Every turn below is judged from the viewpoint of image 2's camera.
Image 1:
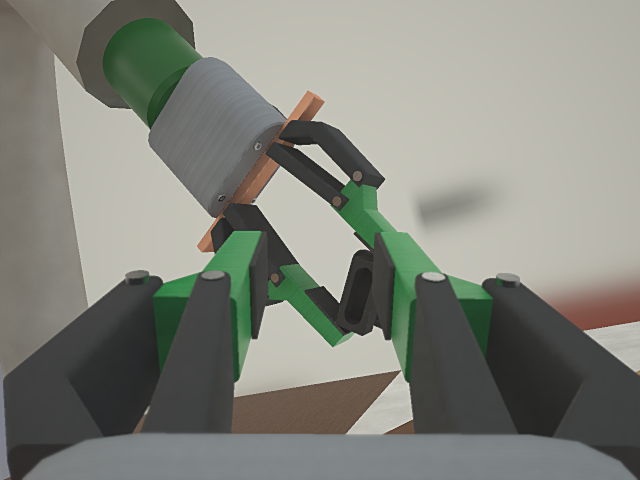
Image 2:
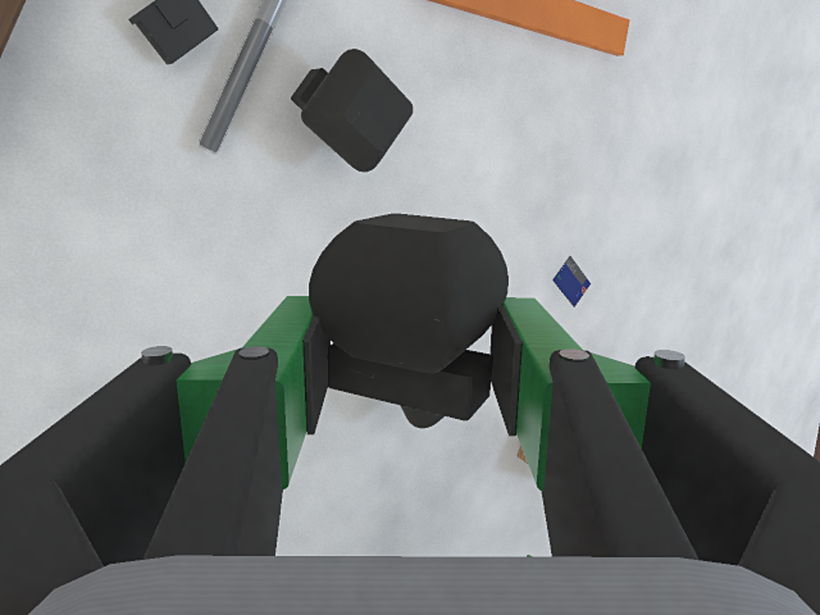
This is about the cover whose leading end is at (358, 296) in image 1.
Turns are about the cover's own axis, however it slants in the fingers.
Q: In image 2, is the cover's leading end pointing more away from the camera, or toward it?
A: Away
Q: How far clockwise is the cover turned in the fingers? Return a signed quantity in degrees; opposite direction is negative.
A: 26
